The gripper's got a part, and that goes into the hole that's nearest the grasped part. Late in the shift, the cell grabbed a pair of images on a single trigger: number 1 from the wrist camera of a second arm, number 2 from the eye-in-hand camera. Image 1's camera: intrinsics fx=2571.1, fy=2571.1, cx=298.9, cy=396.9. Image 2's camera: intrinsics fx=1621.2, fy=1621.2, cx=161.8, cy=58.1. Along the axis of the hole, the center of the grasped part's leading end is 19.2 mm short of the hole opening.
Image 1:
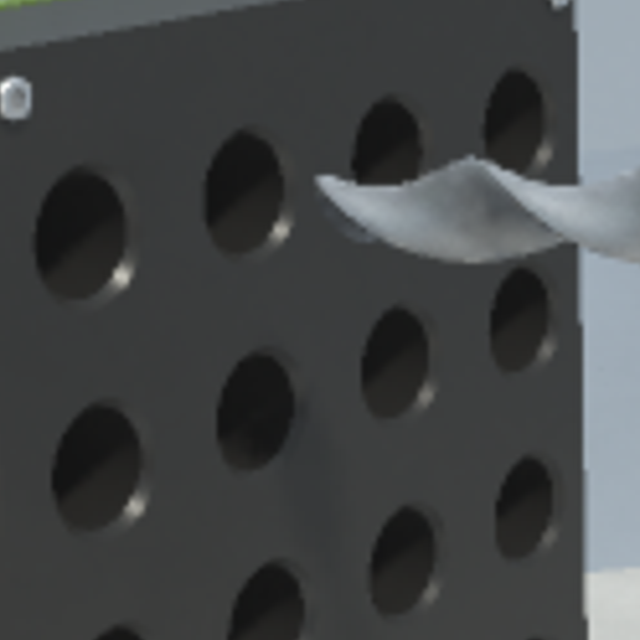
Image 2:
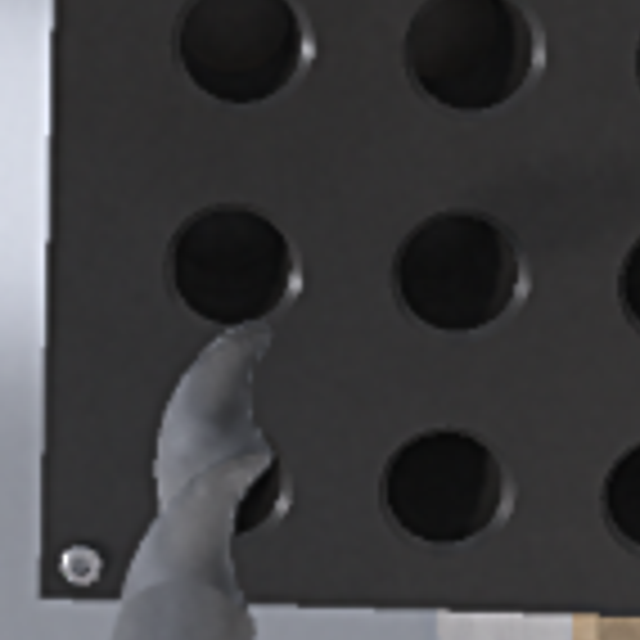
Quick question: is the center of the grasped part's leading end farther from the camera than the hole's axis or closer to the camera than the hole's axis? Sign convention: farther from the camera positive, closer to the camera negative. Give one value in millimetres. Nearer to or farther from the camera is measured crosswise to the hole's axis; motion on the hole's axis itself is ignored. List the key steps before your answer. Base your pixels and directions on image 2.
Image 2: leading end at (231, 355), hole at (232, 269)
Image 1: leading end at (344, 209), hole at (251, 195)
Let g be the gap along the axis, d the offset away from image 2's camera, and s the offset to the right in image 2
s ≈ -1.6 mm
In image 2 it looks 9.6 mm out along the axis: 0.29 g + 0.96 d + 0.01 s = 9.6
In image 1 it looks 11.3 mm out along the axis: 0.75 g - 0.6 d + 0.27 s = 11.3
Solving: g = 19.1 mm, d = 4.3 mm
Final answer: +4.3

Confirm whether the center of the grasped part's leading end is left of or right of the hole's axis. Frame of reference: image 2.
Left

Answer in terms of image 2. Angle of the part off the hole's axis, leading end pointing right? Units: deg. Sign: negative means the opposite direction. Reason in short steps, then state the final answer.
Leading end at (231, 355)
50 mm back along its center line: (189, 611)
If it were straight, that would be at (256, 556)
The difference has a component of 73.9 px left
At about 11.78 px/mm, that's 73.9 / 11.78 = 6.3 mm
Its tail end leans asin(6.3 / 50) = 7° that way, so its leading end points right
Final answer: +7

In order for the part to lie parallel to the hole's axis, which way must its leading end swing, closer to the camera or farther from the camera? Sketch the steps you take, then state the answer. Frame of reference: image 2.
Leading end at (231, 355)
50 mm back along its center line: (189, 611)
If it were straight, that would be at (256, 556)
The difference has a component of 49.2 px farther from the camera
At about 11.04 px/mm, that's 49.2 / 11.04 = 4.5 mm
Its tail end leans asin(4.5 / 50) = 5° that way, so its leading end points closer to the camera
Final answer: Farther

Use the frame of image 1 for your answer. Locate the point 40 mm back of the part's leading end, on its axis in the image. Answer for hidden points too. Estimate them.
(597, 210)

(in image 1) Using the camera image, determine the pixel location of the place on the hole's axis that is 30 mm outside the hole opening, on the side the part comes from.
(439, 217)

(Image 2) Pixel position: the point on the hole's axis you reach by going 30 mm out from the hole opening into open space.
(244, 349)

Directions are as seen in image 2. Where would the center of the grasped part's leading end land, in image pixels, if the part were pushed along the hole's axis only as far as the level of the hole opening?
(224, 304)

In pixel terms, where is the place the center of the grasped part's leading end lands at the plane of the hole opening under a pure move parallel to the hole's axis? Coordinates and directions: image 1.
(226, 194)
